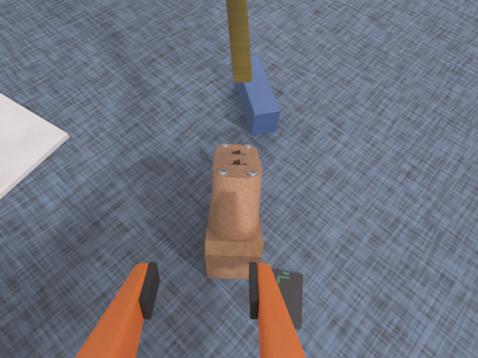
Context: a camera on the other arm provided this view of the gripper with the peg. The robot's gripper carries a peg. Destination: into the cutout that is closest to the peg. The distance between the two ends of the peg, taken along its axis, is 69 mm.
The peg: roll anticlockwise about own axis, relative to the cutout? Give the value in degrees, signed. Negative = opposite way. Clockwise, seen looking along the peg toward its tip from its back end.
-26
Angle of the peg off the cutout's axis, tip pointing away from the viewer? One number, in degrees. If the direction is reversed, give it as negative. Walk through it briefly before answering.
If it were straight, the peg would be seen about 85° from end-on
It's seen about 79° from end-on
Its back end leans 85 - 79 = 6° toward the viewer, so its tip points away from the viewer
So: +6
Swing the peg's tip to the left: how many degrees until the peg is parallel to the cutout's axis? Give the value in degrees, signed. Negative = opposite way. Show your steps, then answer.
Tip at (245, 80)
30 mm back along its center line: (240, 20)
If it were straight, that would be at (248, 20)
The difference has a component of 8.2 px to the left
At about 1.95 px/mm, that's 8.2 / 1.95 = 4.2 mm
Its back end leans asin(4.2 / 30) = 8° that way, so its tip points to the right
So: +8
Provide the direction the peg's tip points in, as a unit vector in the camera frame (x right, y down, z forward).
[0.09, 0.89, 0.45]
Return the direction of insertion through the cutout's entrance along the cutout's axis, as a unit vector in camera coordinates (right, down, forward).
[-0.05, 0.93, 0.36]
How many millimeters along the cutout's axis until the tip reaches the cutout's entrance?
40.8 mm
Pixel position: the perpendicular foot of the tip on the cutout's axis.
(239, 80)
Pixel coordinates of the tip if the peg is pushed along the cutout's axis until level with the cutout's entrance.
(241, 152)
